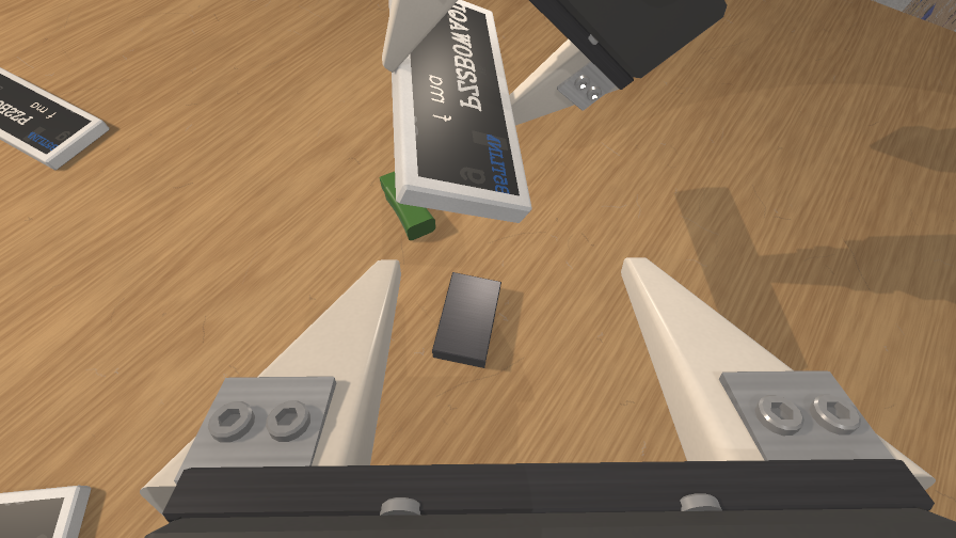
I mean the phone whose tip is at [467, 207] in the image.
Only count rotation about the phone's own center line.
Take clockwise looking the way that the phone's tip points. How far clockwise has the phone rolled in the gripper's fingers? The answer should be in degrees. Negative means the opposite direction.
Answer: 19

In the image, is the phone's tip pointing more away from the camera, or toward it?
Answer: toward

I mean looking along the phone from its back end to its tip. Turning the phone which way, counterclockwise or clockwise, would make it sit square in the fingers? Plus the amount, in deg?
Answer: counterclockwise, 19 degrees

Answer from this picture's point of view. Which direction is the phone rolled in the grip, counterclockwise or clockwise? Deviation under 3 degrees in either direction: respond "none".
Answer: counterclockwise
